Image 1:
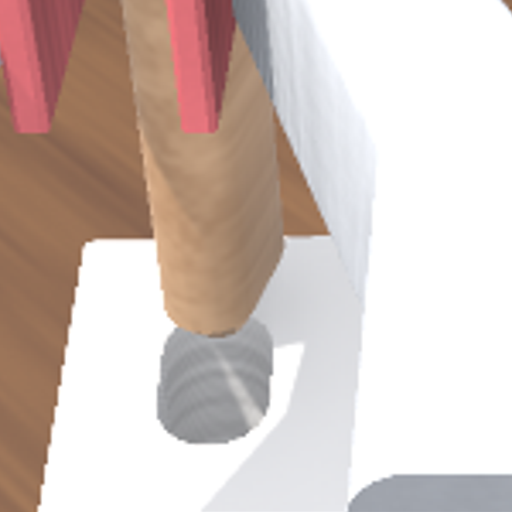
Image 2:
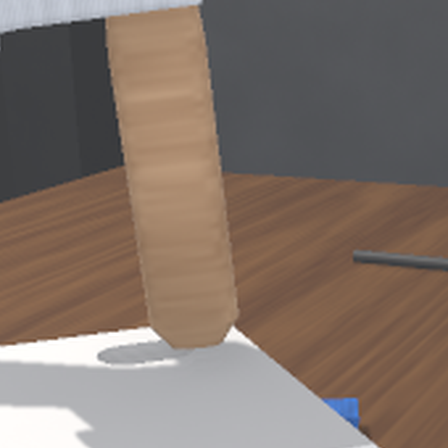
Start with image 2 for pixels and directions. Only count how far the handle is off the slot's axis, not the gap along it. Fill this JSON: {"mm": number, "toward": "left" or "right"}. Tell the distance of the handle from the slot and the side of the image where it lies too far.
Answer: {"mm": 9, "toward": "right"}
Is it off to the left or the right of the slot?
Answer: right
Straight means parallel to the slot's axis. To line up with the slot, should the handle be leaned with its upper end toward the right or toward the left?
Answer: Its upper end should be leaned toward the right.
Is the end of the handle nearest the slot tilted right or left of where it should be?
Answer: right
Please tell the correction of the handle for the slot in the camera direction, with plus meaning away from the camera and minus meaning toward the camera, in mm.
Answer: -2 mm
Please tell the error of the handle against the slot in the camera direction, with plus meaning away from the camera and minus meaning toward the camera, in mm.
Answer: +2 mm
